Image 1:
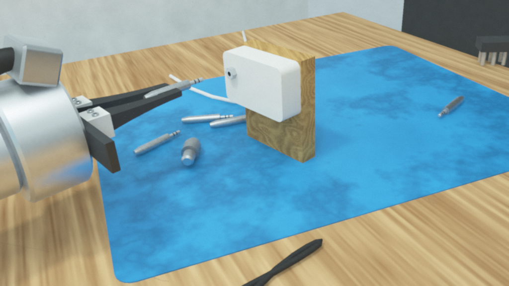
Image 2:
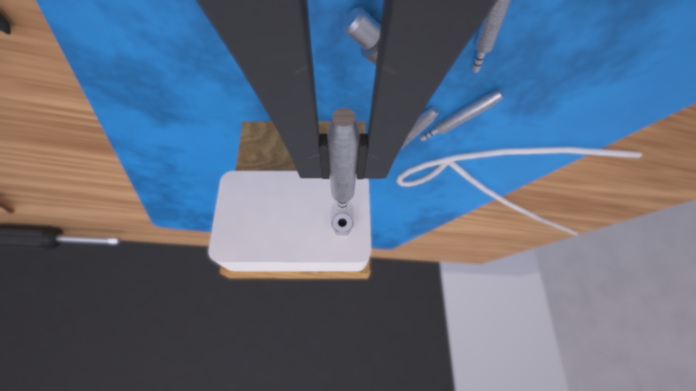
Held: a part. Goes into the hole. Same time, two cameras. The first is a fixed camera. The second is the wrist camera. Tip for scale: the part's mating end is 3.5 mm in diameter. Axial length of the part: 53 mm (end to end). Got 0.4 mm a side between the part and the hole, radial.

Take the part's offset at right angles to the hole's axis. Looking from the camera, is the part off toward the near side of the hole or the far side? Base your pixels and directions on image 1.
Near side
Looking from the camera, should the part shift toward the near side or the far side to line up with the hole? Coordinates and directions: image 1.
Far side
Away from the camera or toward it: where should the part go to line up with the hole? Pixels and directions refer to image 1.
Away from it
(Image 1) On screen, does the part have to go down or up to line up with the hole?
Down
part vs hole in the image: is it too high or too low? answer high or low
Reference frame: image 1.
high
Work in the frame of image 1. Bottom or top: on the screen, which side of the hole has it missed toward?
top
